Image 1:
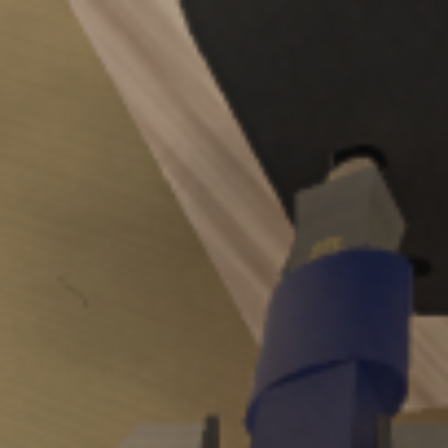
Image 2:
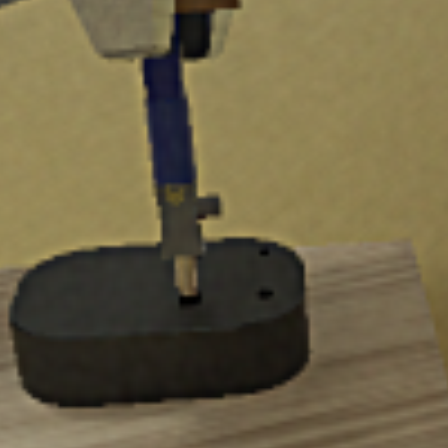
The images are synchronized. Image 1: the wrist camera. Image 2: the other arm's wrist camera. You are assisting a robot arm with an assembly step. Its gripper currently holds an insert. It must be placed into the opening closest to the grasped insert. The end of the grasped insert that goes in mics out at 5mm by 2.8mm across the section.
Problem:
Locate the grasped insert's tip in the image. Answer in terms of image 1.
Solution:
(355, 168)
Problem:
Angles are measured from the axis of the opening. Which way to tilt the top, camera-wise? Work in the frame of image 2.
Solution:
Toward the camera.
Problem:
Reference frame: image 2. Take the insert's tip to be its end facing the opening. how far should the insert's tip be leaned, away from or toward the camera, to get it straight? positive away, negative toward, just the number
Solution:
+16°
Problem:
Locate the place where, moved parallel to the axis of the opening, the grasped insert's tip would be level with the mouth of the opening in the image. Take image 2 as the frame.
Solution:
(189, 299)
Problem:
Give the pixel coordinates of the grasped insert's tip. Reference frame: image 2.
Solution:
(188, 294)
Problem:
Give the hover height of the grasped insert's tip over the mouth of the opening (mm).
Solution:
0.9 mm
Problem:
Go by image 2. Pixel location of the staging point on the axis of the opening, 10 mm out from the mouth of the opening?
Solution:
(182, 239)
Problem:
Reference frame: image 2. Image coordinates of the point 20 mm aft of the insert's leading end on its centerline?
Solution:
(173, 164)
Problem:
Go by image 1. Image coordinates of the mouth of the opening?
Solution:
(359, 162)
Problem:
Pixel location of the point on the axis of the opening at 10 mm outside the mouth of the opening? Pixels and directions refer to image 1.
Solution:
(323, 237)
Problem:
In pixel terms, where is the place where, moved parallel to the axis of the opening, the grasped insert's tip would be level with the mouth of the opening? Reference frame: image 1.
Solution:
(358, 162)
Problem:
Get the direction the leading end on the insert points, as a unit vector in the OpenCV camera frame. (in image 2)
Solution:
[0.08, 0.97, 0.21]
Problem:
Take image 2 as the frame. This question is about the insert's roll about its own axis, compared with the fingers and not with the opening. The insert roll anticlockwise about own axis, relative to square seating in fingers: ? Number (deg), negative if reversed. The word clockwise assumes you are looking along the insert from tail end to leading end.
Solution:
25
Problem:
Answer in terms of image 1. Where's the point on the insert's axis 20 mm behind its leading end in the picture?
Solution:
(337, 312)
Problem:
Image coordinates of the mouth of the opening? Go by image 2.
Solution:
(189, 299)
